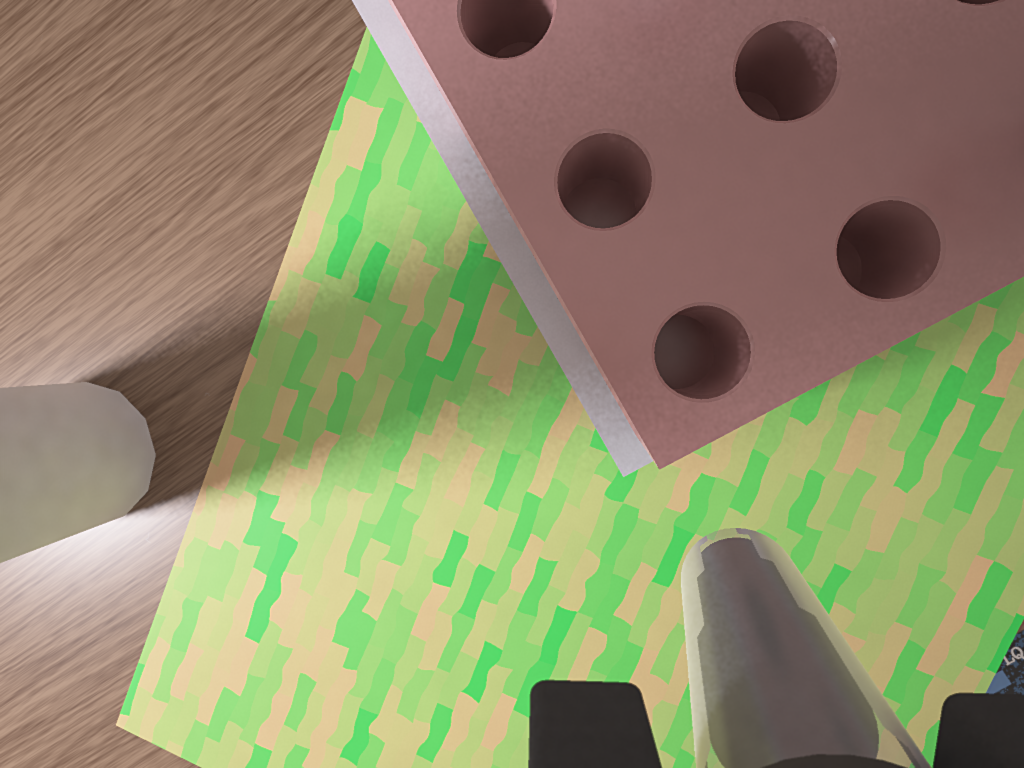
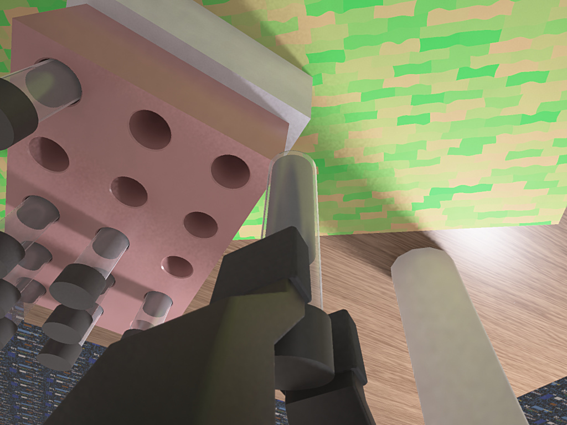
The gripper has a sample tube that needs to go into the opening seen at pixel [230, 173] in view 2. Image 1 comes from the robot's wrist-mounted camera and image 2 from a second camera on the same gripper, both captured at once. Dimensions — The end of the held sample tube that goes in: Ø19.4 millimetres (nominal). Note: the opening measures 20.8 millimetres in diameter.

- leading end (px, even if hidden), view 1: (737,581)
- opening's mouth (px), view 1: (702,352)
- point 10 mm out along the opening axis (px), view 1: (713,352)
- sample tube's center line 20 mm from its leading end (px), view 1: (755,629)
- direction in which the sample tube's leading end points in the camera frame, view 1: [0.25, -0.02, 0.97]
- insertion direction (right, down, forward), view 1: [0.11, -0.06, 0.99]
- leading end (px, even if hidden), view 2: (292,168)
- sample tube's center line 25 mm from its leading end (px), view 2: (290,212)
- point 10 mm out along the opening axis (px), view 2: (225,183)
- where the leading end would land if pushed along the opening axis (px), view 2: (296,138)
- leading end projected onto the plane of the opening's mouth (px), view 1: (703,531)
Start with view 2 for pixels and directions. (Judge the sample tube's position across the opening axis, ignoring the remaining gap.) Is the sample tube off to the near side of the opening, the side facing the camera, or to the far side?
near
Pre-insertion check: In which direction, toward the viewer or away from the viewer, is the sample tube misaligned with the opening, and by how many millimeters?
Toward the viewer, 29.7 mm
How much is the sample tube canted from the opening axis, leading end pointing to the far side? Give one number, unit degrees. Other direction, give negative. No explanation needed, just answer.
-6.8
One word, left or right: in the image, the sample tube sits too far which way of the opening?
right
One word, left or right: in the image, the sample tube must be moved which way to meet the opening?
left
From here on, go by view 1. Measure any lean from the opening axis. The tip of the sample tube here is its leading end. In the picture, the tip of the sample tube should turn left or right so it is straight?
left
